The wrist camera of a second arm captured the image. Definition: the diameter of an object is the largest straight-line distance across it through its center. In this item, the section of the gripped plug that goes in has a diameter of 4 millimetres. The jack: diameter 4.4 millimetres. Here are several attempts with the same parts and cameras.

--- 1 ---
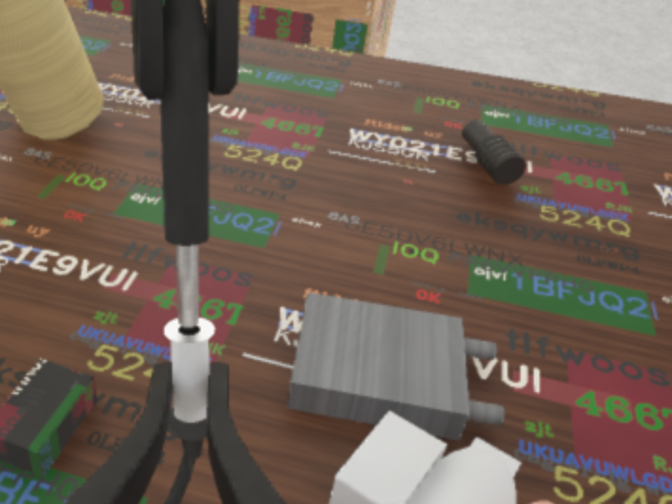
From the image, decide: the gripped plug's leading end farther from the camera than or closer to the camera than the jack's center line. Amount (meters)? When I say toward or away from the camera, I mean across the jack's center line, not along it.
0.000 m
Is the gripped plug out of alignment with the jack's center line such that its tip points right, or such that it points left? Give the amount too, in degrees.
Left, 1°
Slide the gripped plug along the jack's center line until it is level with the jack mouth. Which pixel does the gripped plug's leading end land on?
(188, 330)
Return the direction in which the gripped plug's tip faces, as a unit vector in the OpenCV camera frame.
[-0.01, 0.90, 0.44]

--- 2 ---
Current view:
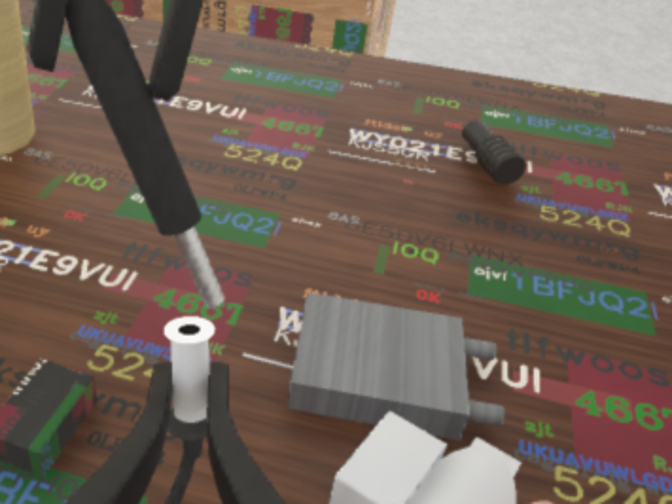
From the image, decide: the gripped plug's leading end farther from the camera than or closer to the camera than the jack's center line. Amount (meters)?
Closer, 0.001 m
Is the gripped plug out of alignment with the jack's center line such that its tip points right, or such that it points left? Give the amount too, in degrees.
Right, 19°
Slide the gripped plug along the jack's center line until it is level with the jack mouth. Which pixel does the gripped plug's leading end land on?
(215, 331)
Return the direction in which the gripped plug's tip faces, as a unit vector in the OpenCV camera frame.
[0.33, 0.80, 0.51]

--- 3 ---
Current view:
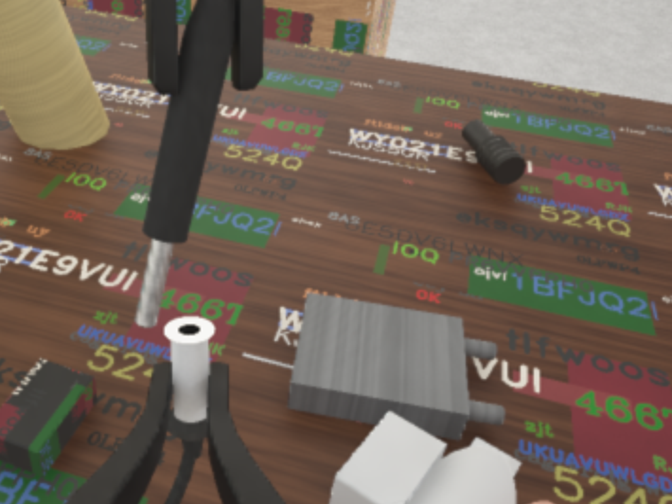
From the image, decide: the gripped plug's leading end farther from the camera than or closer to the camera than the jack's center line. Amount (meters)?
Closer, 0.003 m
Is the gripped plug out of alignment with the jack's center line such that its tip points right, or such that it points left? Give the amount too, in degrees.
Left, 14°
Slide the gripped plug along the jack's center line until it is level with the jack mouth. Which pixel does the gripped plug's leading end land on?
(145, 339)
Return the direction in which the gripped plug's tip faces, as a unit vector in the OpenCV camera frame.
[-0.24, 0.90, 0.36]

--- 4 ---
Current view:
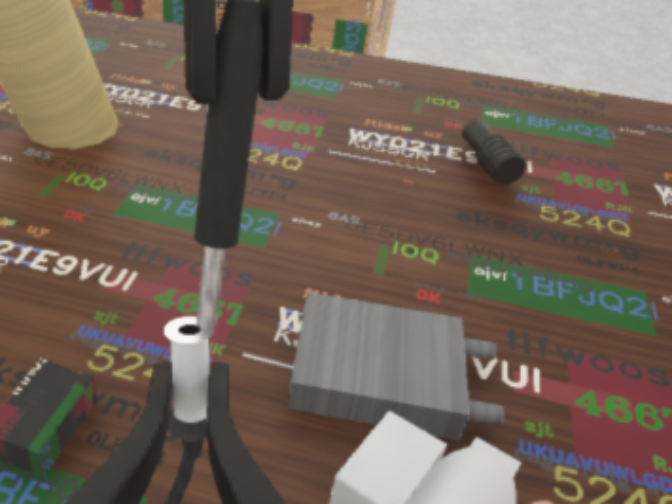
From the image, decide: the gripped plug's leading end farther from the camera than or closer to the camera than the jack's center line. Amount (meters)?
Farther, 0.001 m
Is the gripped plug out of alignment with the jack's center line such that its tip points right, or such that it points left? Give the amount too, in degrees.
Left, 7°
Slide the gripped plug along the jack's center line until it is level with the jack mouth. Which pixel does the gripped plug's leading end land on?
(205, 327)
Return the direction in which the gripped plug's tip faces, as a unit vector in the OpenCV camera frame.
[-0.12, 0.90, 0.43]

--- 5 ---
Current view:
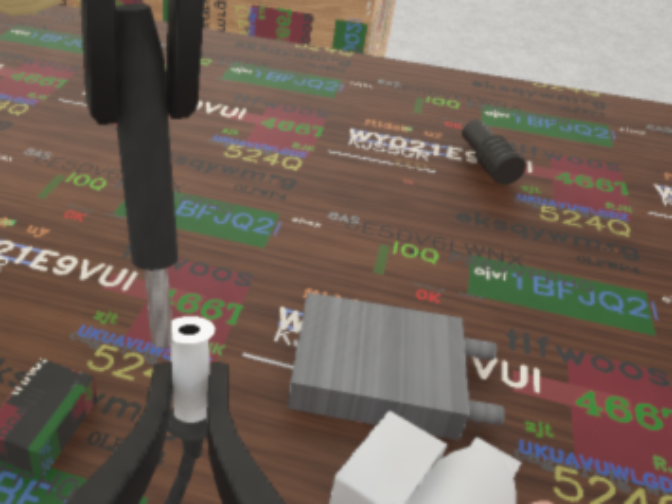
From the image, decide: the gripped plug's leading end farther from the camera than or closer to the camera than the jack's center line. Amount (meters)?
Closer, 0.005 m
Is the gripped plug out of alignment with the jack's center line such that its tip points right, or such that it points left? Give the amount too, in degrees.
Right, 2°
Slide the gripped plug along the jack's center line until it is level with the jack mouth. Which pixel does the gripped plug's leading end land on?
(162, 345)
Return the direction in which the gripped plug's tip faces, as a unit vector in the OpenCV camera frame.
[0.02, 0.86, 0.51]

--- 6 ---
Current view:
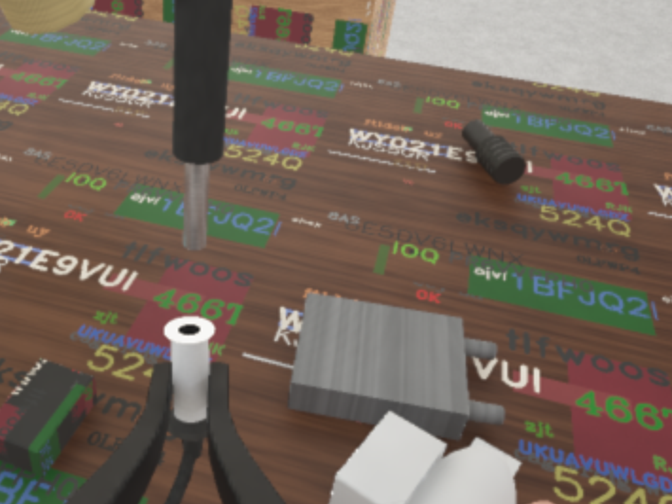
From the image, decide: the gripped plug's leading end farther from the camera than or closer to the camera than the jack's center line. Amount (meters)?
Closer, 0.005 m
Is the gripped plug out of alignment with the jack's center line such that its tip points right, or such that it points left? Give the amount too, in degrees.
Left, 3°
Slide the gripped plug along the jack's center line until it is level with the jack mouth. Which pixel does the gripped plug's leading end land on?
(196, 343)
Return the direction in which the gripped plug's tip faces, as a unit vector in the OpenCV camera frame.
[-0.06, 0.80, 0.60]

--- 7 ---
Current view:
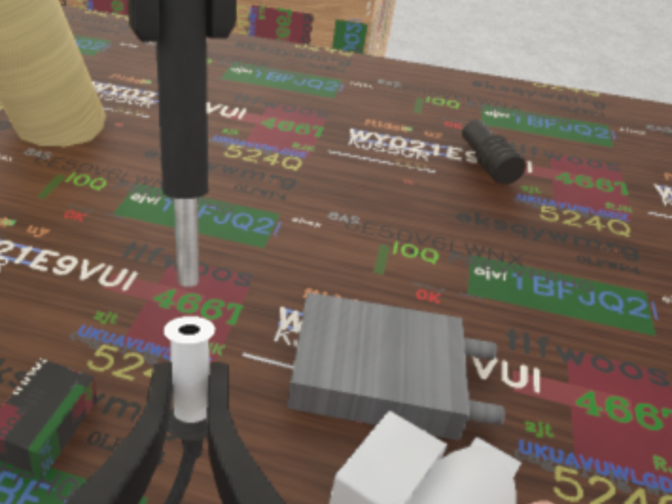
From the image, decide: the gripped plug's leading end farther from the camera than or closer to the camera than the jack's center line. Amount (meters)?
0.000 m
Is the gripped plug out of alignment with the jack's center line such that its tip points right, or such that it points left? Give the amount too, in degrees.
0°
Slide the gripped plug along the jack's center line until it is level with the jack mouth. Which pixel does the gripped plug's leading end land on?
(189, 329)
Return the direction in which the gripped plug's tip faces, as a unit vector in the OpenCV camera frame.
[0.00, 0.90, 0.44]

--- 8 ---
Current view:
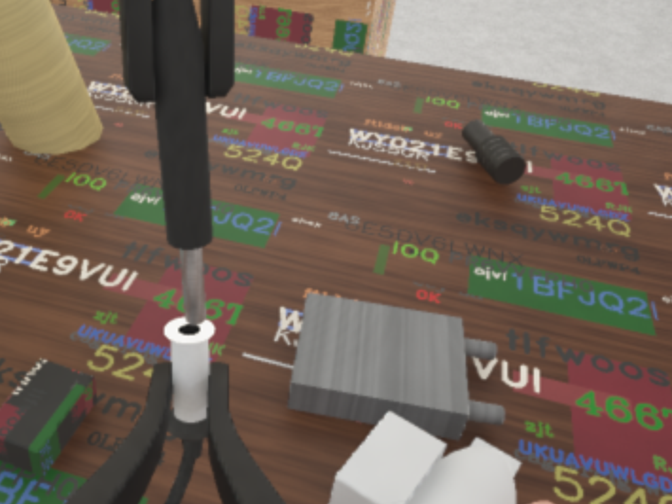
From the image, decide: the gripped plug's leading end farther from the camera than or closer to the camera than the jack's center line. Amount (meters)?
Closer, 0.001 m
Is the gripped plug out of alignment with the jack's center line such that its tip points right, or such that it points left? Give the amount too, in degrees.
Right, 2°
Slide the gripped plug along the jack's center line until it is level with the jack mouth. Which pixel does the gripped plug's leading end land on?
(196, 332)
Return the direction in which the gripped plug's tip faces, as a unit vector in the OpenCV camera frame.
[0.03, 0.84, 0.54]
